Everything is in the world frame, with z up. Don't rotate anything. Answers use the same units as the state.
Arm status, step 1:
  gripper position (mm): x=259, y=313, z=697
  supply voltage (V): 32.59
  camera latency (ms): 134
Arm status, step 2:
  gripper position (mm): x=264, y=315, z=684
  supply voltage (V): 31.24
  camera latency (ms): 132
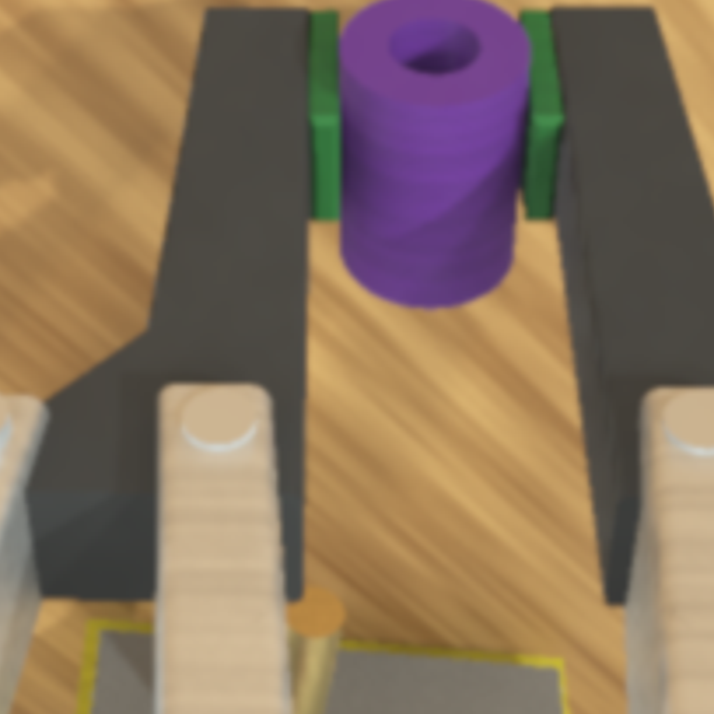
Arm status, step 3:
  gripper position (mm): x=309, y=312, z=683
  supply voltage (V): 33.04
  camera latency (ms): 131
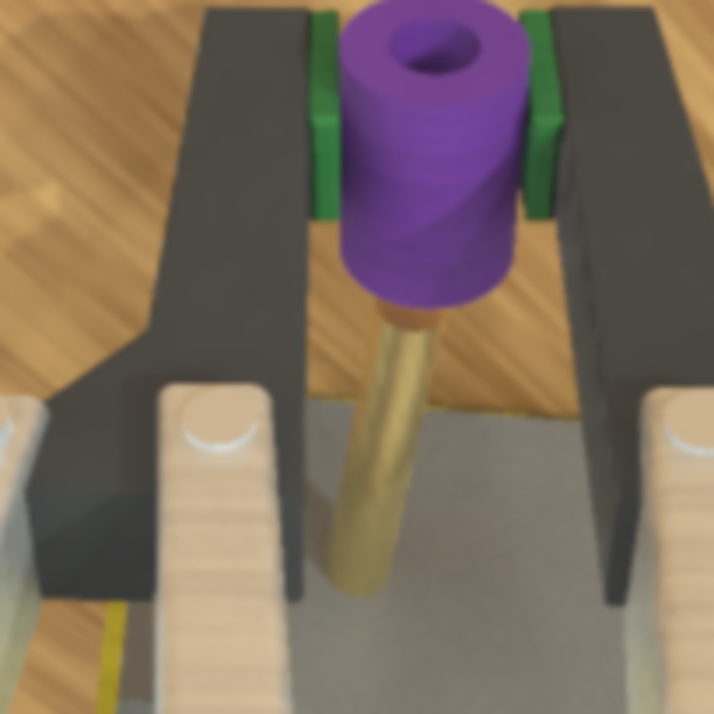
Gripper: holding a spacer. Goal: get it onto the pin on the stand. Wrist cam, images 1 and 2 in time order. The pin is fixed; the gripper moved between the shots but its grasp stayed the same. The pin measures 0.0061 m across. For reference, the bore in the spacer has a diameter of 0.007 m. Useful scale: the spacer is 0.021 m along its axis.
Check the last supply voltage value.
33.04 V

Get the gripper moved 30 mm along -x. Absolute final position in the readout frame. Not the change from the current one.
x=279, y=312, z=683
